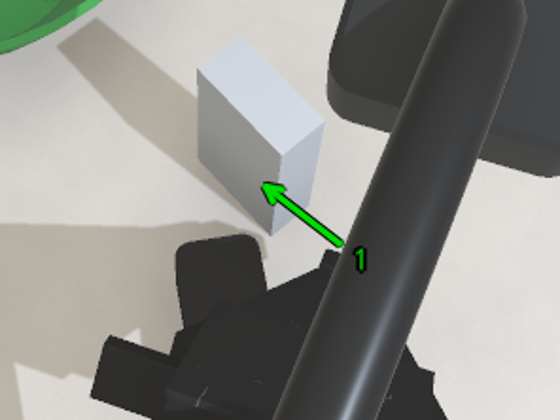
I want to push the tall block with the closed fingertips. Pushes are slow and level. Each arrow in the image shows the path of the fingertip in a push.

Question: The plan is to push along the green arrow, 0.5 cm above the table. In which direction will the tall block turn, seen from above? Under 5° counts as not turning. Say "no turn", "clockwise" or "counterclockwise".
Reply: no turn
